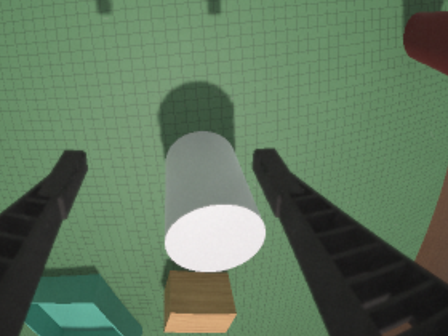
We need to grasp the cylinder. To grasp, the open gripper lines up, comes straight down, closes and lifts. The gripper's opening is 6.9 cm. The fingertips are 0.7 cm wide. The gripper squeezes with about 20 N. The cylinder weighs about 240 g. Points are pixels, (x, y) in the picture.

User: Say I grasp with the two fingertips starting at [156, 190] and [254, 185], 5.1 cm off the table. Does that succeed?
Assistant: Yes
